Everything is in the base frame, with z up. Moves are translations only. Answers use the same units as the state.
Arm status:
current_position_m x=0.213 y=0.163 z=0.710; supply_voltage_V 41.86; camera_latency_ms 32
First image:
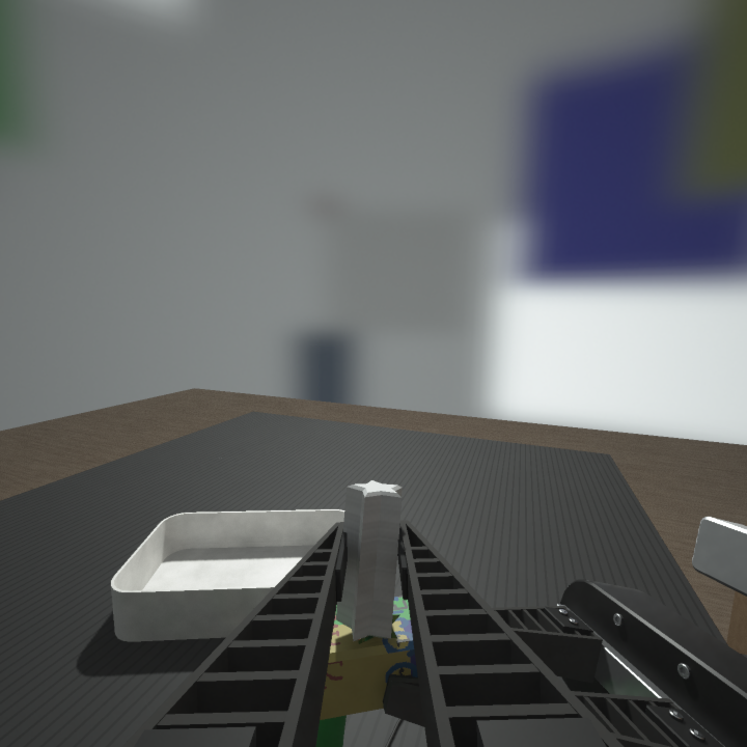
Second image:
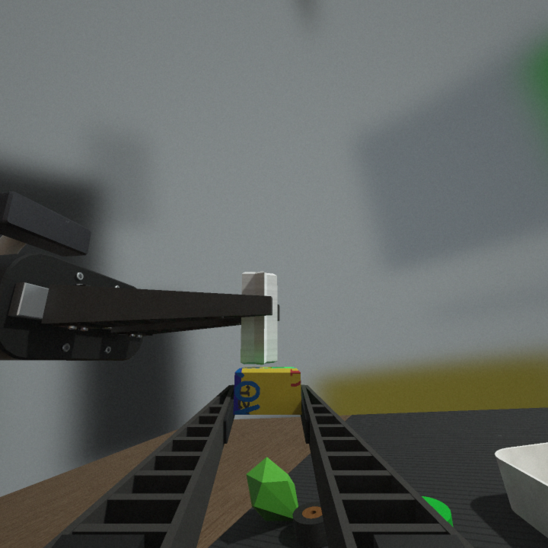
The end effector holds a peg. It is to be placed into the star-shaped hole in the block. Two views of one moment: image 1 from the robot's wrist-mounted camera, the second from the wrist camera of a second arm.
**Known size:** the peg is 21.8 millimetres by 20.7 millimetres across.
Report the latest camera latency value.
32 ms
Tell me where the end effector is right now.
x=0.213 y=0.163 z=0.710
